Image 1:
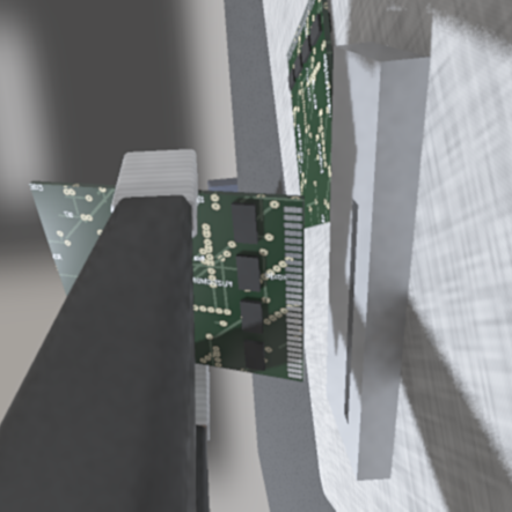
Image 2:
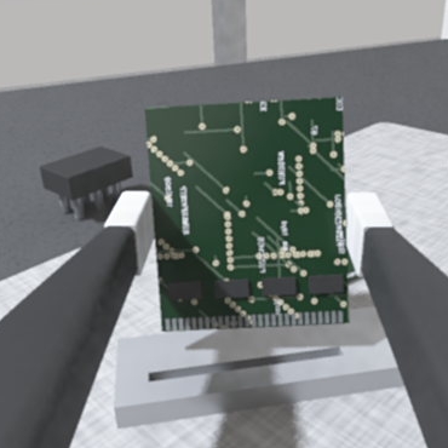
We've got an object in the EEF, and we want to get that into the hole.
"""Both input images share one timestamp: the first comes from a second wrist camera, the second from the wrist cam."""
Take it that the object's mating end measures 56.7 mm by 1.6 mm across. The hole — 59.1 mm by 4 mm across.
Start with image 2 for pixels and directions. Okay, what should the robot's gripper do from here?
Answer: Swing the object's back end 19° towards the camera, pivoting on its leading end. Turn it 10° counterclockwise, as seen from its back end. Move the object 2.7 mm left and 5.4 mm towards the camera. Then guide it straight in.
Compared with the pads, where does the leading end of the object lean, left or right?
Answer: Right
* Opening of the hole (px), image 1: (350, 321)
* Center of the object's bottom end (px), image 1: (304, 300)
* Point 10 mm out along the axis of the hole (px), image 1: (306, 324)
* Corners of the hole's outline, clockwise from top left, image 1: (352, 198), (358, 204), (348, 425), (343, 414)
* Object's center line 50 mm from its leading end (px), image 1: (113, 277)
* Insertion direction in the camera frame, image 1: [0.99, -0.09, -0.05]
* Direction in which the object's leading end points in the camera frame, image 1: [0.94, 0.08, -0.34]
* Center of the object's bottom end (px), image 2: (255, 327)
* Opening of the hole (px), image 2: (247, 363)
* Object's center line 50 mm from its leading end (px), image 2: (246, 161)
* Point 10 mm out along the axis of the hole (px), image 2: (246, 337)
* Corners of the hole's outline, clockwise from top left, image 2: (148, 372), (339, 346), (343, 355), (148, 382)
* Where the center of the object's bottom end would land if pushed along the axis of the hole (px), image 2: (255, 351)
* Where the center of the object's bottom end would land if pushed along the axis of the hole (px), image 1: (344, 297)
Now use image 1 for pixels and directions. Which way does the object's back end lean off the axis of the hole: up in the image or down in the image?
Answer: Up
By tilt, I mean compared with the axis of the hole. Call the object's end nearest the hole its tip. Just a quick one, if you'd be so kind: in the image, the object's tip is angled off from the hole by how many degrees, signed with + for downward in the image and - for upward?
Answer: +12°
